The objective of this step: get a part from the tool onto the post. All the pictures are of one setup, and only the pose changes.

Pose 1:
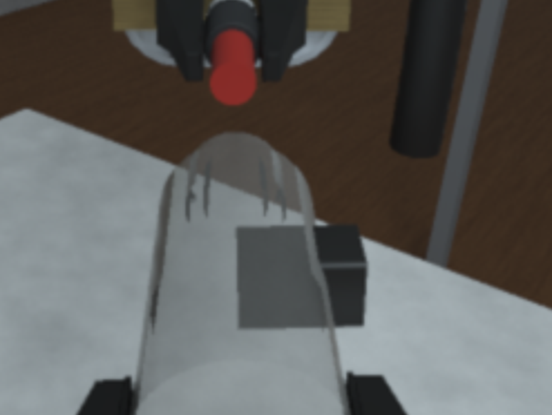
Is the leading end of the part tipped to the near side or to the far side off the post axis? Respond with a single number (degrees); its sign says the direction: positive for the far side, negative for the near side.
-1

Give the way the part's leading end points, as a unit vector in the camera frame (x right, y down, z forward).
[0.00, -0.46, 0.89]

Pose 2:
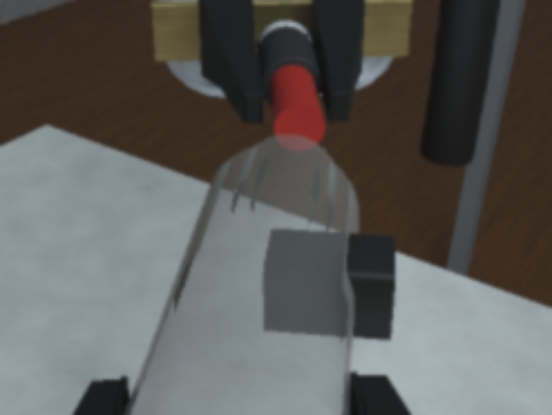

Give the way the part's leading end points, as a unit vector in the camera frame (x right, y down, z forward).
[0.15, -0.45, 0.88]

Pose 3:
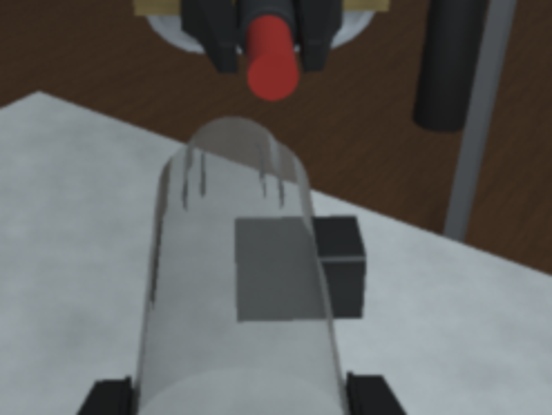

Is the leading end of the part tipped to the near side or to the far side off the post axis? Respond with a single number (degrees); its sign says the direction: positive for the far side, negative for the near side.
-2

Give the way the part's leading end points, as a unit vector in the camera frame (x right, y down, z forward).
[-0.01, -0.50, 0.86]
